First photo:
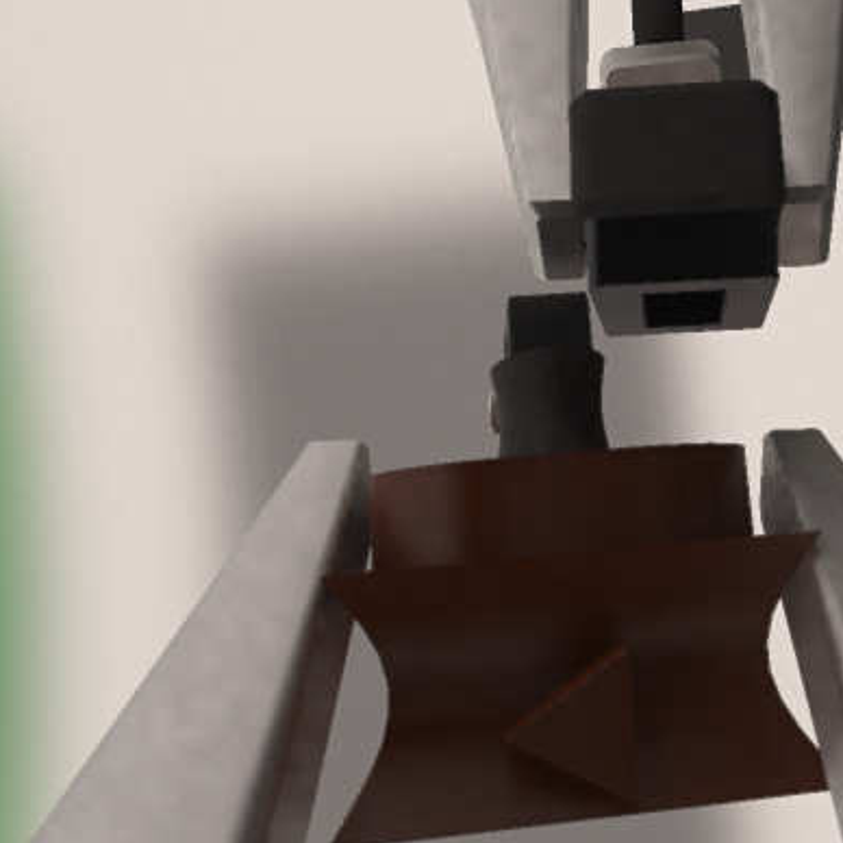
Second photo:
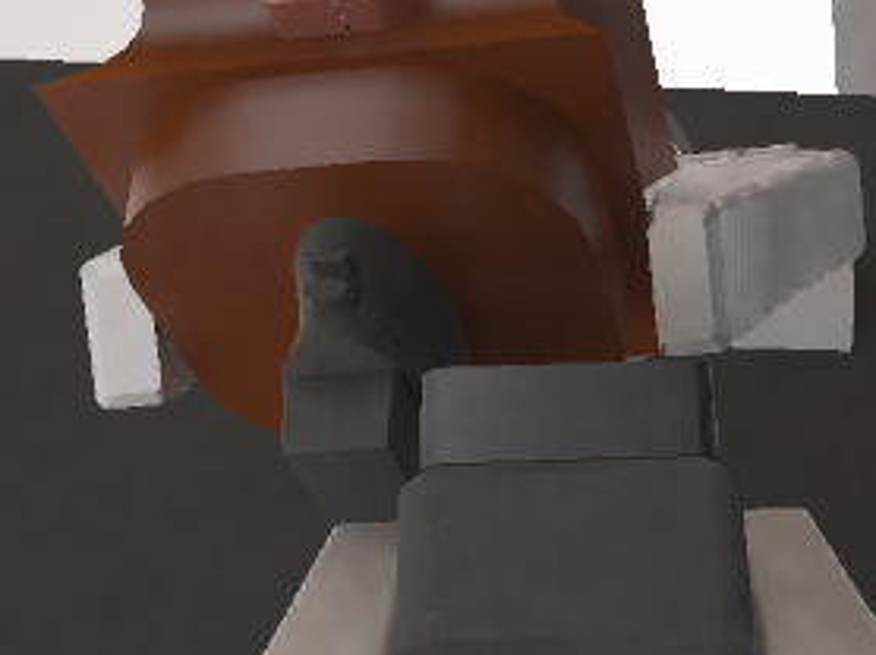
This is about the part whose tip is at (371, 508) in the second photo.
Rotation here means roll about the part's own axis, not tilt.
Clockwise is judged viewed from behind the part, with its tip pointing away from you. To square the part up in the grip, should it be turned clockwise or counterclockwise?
Counterclockwise
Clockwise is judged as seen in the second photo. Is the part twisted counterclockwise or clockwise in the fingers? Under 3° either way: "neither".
Counterclockwise
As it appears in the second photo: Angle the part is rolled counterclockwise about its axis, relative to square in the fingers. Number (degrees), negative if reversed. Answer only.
+4
